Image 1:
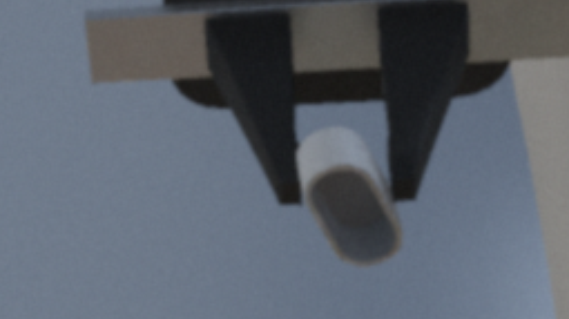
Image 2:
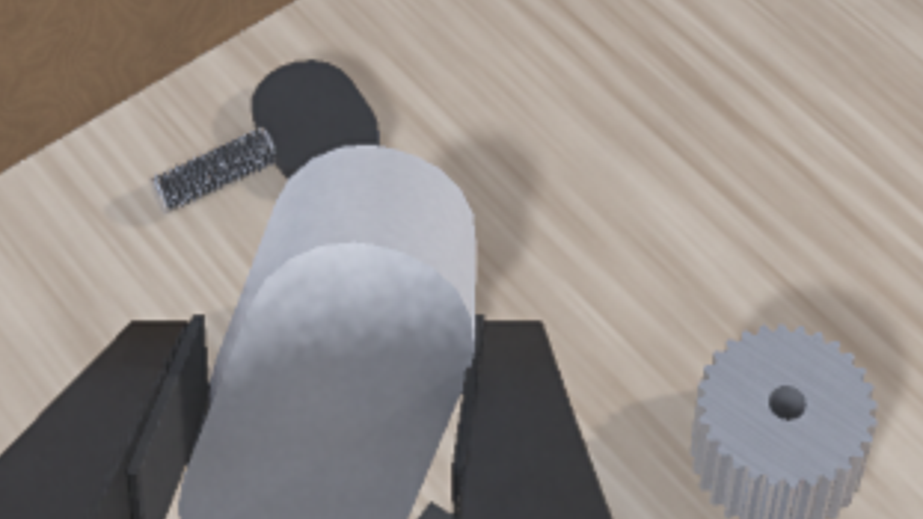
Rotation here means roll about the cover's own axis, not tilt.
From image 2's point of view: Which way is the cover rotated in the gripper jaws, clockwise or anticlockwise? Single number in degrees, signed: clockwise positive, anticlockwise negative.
22
